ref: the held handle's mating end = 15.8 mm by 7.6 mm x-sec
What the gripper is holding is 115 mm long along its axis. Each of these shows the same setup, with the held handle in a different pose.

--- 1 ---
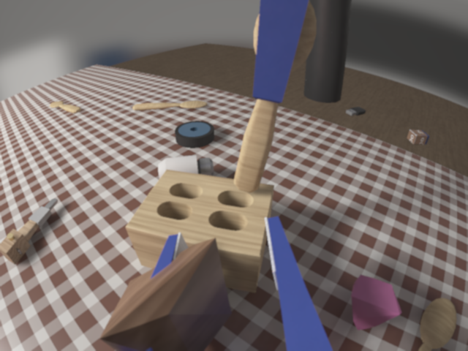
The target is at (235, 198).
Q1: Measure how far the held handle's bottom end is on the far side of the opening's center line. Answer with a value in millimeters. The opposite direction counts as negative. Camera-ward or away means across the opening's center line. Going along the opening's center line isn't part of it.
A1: 5
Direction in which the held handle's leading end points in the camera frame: [-0.17, 0.78, 0.60]

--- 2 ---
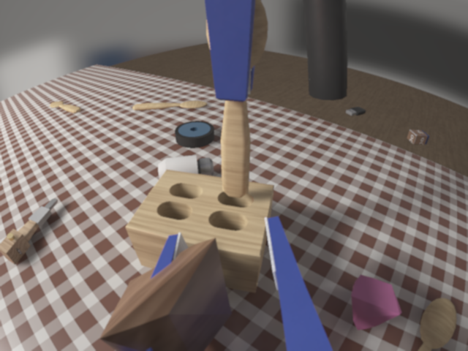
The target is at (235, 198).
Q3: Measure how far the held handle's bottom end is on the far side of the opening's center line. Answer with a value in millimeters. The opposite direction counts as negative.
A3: 0
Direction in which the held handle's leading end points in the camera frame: [0.00, 0.82, 0.58]

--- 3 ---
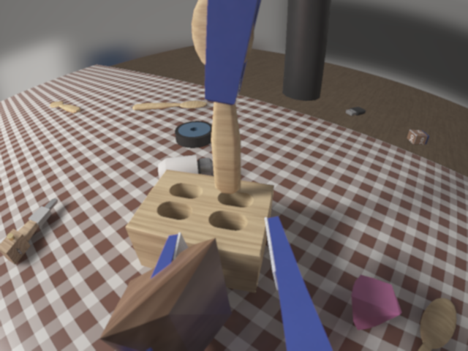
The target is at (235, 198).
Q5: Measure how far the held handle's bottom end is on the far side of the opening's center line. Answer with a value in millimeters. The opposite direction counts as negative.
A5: 4
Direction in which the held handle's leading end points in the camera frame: [0.01, 0.78, 0.62]

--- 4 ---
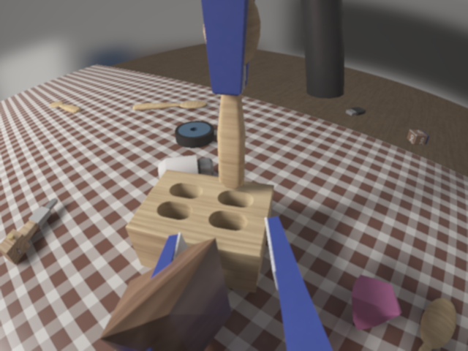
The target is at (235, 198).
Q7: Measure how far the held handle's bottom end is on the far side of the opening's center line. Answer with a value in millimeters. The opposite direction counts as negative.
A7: 8
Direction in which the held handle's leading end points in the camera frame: [0.00, 0.82, 0.58]

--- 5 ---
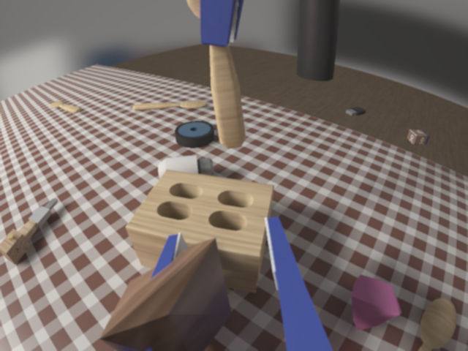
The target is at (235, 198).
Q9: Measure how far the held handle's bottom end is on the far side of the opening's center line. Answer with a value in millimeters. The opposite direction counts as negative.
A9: 18
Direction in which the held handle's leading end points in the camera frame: [0.13, 0.85, 0.51]

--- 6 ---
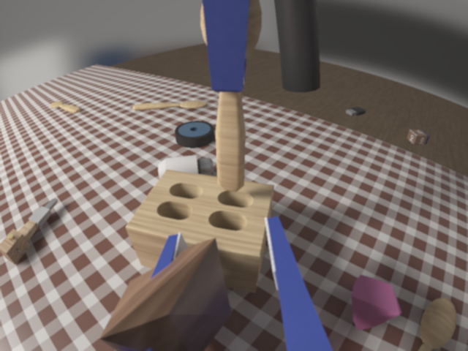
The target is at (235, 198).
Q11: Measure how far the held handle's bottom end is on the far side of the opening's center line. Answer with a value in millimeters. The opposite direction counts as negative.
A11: 1
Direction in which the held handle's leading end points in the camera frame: [0.00, 0.82, 0.58]
